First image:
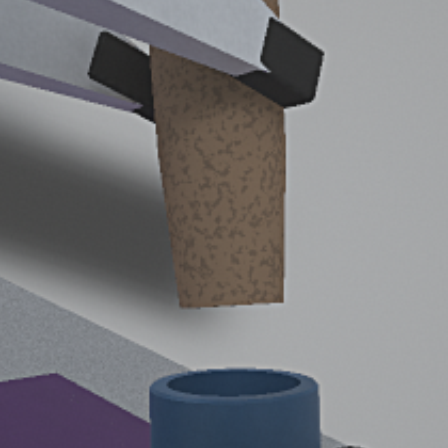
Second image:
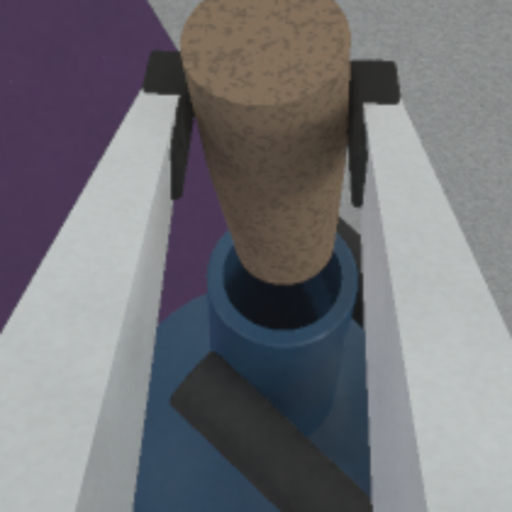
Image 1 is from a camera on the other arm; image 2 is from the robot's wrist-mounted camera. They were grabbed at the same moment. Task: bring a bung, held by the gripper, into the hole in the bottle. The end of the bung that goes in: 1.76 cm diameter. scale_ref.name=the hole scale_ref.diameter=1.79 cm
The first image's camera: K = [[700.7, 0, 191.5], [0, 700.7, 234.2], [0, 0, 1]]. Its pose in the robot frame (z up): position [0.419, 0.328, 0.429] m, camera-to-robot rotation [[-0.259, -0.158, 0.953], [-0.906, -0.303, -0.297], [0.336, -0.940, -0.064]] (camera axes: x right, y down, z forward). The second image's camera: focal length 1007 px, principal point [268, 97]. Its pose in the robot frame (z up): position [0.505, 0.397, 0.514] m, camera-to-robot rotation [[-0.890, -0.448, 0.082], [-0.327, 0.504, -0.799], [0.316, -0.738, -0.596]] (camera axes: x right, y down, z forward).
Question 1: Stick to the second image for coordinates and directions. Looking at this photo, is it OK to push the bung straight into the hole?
No. Tilt the bung's tail end 5° right, pivoting on its leading end. Then slide it straight in.
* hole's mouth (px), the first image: [233, 382]
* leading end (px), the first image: [231, 305]
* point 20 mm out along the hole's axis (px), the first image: [229, 232]
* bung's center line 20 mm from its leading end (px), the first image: [222, 159]
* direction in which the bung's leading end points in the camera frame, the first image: [0.06, 0.99, -0.11]
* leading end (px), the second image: [284, 240]
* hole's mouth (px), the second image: [282, 274]
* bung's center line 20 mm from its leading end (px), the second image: [276, 157]
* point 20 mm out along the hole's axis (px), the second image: [287, 204]
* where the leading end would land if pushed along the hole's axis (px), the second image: [282, 274]
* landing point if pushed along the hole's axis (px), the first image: [234, 382]
